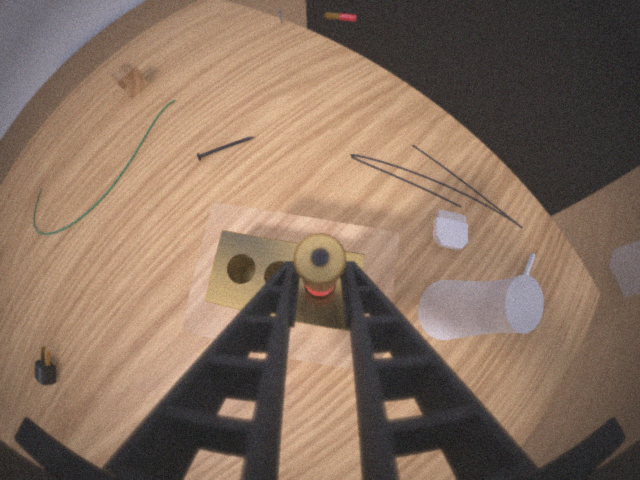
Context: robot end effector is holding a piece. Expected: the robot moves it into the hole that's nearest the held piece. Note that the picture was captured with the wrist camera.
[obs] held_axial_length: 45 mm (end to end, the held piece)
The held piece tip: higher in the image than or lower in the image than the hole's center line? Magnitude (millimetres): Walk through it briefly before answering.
Tip at x=320, y=281, hole at x=319, y=283
Gap along the axis ≈ 1.5 mm
Pushed straight in, it lands at x=320, y=282
Its miss has a component of 1.5 px toward the top of the picture
Scale that way ≈ 2.7 px/mm
Offset = 1.5 / 2.7 = 0.6 mm
Answer: 0.6 mm higher

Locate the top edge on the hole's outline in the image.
x=319, y=268

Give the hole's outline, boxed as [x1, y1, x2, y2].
[304, 268, 335, 299]

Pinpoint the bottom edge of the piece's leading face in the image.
x=320, y=295

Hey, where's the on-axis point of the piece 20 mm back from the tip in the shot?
x=320, y=274

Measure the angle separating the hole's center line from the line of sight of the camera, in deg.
6

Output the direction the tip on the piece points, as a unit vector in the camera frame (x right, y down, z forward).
[0.00, 0.26, 0.96]

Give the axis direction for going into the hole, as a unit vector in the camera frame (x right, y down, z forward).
[0.00, 0.26, 0.96]
